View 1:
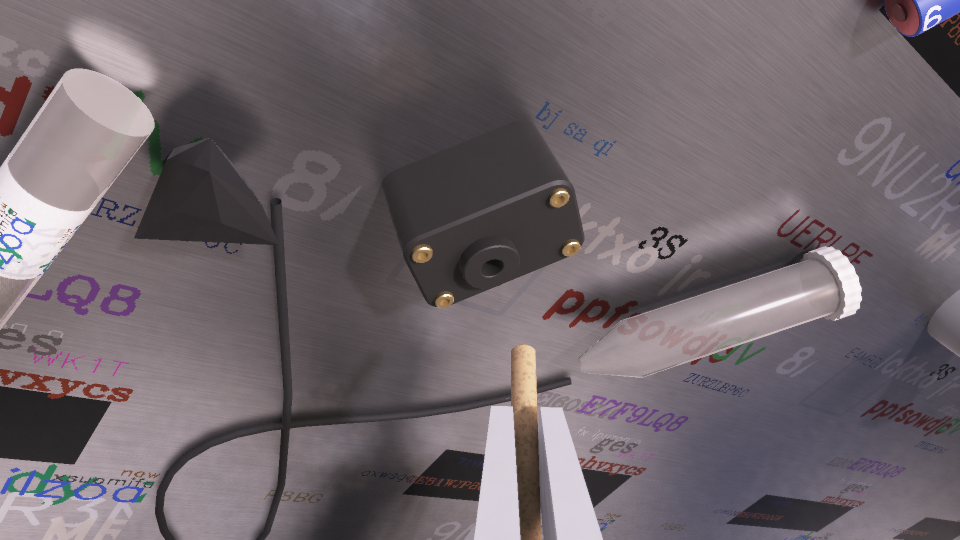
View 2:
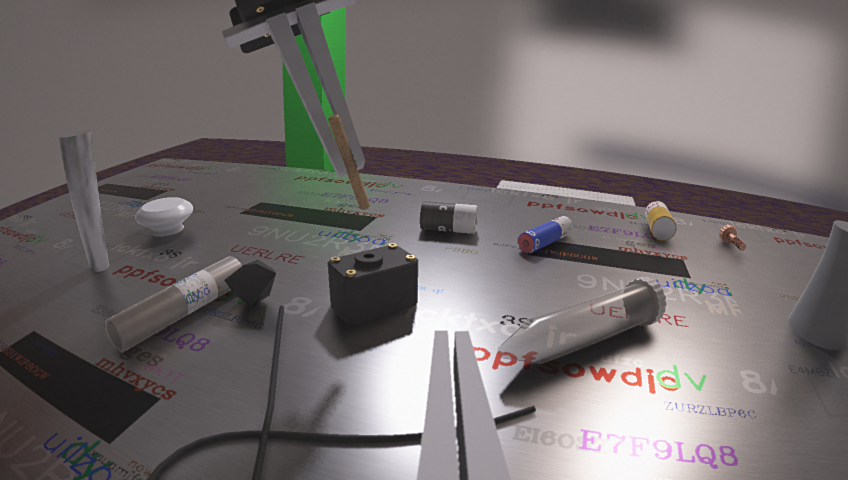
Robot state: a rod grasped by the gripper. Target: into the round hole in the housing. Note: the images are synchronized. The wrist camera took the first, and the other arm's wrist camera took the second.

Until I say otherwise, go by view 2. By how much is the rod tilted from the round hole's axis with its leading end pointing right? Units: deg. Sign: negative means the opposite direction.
17
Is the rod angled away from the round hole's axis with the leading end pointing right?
Yes
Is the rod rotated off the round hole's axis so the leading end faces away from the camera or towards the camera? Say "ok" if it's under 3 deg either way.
Away
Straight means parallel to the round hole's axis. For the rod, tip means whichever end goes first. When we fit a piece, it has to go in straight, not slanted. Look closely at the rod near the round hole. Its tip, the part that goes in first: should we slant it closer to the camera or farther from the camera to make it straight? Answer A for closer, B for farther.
A
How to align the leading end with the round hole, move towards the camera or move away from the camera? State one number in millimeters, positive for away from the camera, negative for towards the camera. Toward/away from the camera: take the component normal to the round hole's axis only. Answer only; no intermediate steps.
-0.3
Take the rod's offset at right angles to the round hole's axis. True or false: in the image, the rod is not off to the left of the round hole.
False
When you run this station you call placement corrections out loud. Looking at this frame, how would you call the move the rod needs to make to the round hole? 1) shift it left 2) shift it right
2
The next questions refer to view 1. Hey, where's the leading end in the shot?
[523, 348]
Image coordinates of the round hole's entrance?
[492, 268]
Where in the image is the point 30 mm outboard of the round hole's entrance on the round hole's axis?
[525, 344]
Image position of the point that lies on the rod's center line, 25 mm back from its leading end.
[524, 433]
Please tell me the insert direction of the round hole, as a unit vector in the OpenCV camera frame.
[-0.29, -0.69, 0.67]
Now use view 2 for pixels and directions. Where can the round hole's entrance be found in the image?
[368, 255]
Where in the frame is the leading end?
[365, 207]
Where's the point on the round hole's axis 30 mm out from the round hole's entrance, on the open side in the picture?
[367, 210]
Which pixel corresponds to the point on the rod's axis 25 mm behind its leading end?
[352, 171]
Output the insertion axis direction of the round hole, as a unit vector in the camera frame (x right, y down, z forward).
[-0.02, 0.92, 0.38]
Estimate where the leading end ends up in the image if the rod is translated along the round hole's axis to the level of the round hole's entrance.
[366, 255]
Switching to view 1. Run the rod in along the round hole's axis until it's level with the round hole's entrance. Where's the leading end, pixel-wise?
[488, 267]
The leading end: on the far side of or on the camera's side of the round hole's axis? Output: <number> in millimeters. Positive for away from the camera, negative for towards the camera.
-0.9
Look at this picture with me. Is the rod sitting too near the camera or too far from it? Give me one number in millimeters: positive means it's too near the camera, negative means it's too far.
+0.9 mm
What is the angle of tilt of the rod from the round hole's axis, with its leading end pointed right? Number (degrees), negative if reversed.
18
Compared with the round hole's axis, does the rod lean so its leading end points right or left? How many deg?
18 deg right
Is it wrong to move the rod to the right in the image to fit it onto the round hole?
No
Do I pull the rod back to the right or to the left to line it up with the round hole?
right
